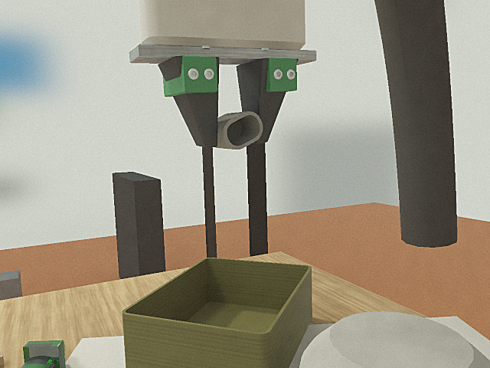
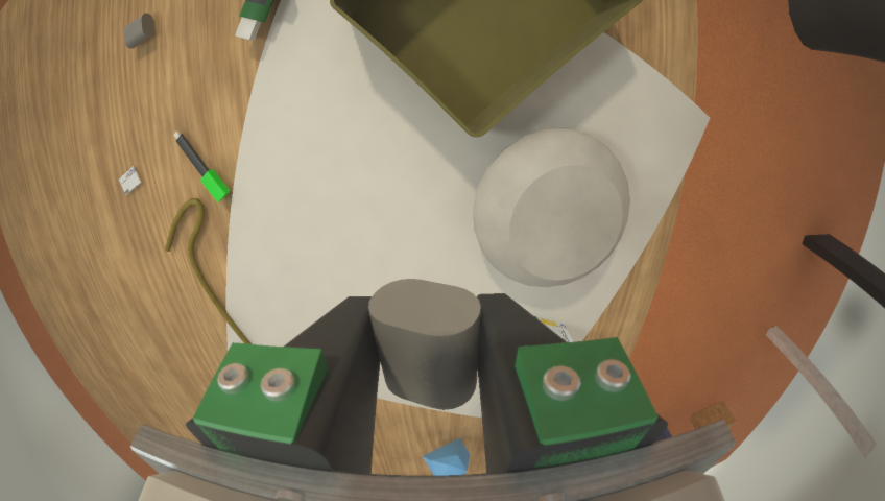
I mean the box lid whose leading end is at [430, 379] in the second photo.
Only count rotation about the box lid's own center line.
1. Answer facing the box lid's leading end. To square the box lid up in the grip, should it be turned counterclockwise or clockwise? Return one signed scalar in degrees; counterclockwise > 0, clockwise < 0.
-22.0
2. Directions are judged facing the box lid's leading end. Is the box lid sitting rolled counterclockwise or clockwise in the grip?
counterclockwise
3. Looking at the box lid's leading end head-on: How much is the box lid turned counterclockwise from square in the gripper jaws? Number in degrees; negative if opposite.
+22.0
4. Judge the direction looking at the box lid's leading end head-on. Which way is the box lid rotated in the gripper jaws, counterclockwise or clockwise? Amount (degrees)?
counterclockwise, 22.0 degrees
